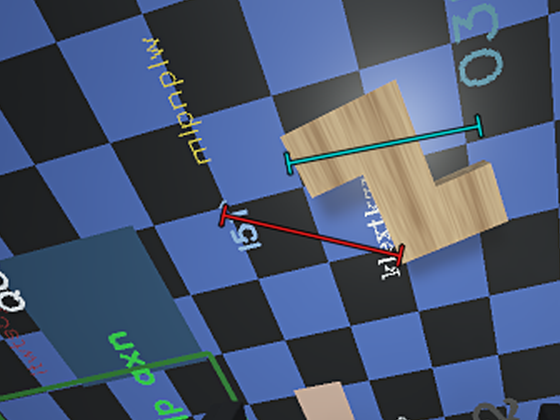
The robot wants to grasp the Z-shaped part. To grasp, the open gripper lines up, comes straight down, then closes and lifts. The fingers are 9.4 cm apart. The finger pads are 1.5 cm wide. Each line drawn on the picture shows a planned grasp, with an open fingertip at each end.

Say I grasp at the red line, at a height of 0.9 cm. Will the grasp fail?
Yes
